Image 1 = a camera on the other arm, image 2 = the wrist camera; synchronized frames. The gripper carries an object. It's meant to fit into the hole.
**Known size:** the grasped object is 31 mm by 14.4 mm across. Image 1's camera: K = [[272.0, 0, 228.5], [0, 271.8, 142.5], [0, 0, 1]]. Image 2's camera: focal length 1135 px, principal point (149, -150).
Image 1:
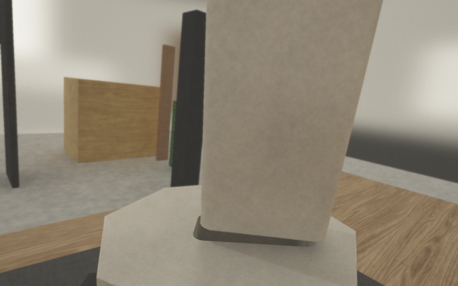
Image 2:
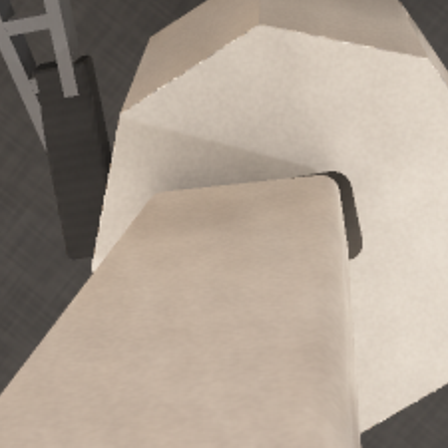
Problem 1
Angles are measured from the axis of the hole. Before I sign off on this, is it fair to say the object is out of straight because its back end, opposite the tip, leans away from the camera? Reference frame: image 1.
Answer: No
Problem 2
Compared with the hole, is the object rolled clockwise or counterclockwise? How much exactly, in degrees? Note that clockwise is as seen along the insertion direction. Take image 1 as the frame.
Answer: clockwise, 3 degrees
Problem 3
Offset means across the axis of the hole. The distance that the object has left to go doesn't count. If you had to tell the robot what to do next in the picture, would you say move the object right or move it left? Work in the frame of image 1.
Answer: I'd say move it left.
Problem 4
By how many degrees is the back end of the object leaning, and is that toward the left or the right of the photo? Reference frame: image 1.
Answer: 2°, toward the right.
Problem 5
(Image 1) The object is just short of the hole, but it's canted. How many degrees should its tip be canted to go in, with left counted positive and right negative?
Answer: -2°
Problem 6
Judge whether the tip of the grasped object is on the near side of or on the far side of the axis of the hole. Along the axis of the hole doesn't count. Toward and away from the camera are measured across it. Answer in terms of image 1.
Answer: near side
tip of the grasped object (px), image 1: (261, 220)
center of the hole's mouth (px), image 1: (252, 228)
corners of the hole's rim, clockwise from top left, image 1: (199, 213), (303, 219), (318, 247), (191, 239)
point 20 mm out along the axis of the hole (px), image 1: (258, 158)
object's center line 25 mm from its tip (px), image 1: (272, 131)
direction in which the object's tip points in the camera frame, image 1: [-0.06, 0.93, 0.37]
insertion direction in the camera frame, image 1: [-0.05, 0.98, 0.18]
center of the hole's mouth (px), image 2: (260, 228)
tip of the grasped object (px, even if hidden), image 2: (246, 228)
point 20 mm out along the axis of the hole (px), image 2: (259, 286)
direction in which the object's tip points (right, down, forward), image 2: [0.16, 0.10, 0.98]
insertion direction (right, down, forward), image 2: [0.10, -0.09, 0.99]
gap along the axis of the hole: 3 mm
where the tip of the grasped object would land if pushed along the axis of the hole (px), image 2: (246, 219)
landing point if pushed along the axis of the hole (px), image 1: (260, 232)
